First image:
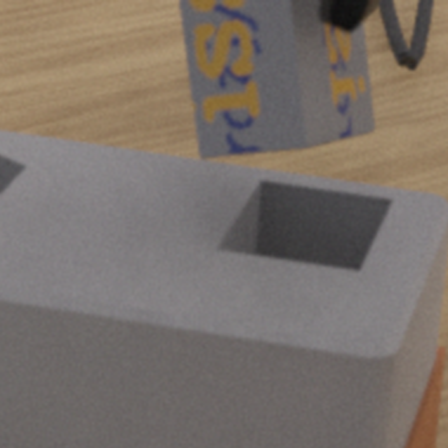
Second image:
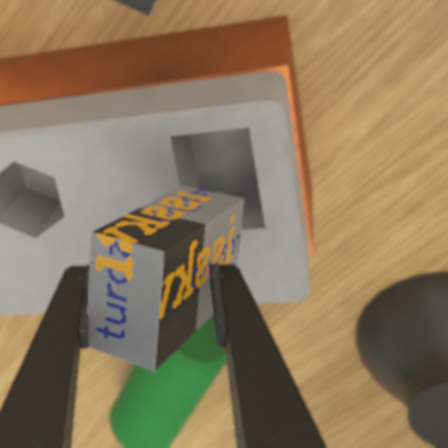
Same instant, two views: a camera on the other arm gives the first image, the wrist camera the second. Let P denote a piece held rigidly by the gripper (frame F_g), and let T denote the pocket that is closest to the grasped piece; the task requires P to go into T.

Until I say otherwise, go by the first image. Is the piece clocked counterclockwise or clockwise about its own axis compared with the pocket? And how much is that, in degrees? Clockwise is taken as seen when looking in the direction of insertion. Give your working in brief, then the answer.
Across its tip, its midline runs from (238, 150) to (342, 140)
Matched to the pocket, that would run from (234, 151) to (346, 139)
So it's rolled about 12° clockwise
So: Clockwise, 12°
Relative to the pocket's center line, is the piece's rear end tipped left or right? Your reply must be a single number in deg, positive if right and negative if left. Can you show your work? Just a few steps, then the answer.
Tip at (289, 145)
10 mm back along its center line: (279, 62)
If it were straight, that would be at (295, 66)
The difference has a component of 16.1 px left
At about 8.19 px/mm, that's 16.1 / 8.19 = 2.0 mm
Its rear end leans asin(2.0 / 10) = 12° that way, so its tip points right
So: -12
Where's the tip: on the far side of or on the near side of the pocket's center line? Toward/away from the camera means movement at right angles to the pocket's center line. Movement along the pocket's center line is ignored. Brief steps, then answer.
The first image: tip at (289, 145), pocket at (308, 223)
The second image: tip at (209, 238), pocket at (218, 182)
Let g be the gap along the axis, d the offset away from the first image's camera, and s the offset to the right in the first image
s ≈ -3.1 mm
In the first image it looks 9.3 mm out along the axis: 0.93 g + 0.37 d = 9.3
In the second image it looks 12.4 mm out along the axis: 0.45 g - 0.75 d - 0.48 s = 12.4
Solving: g = 12.7 mm, d = -6.9 mm
So: Near side
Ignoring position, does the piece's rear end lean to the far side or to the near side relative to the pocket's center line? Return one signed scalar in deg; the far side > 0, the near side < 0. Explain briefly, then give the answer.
If it were straight, the piece would be seen about 70° from end-on
It's seen about 87° from end-on
Its rear end leans 87 - 70 = 17° to the far side, so its tip points to the near side
So: 17
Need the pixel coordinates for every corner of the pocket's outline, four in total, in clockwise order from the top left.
(260, 179), (393, 199), (359, 271), (216, 249)
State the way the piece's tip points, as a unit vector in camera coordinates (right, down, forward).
[0.12, 0.95, 0.28]
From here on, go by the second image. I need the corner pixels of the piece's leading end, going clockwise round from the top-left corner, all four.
(183, 184), (244, 198), (234, 293), (175, 276)
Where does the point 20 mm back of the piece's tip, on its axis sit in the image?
(168, 268)
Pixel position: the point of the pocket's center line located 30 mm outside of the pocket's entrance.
(200, 251)
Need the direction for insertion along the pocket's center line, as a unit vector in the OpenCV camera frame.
[0.20, -0.36, 0.91]
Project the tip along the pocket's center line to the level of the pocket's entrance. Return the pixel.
(215, 211)
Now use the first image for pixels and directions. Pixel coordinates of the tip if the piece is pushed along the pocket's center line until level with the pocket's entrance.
(283, 241)
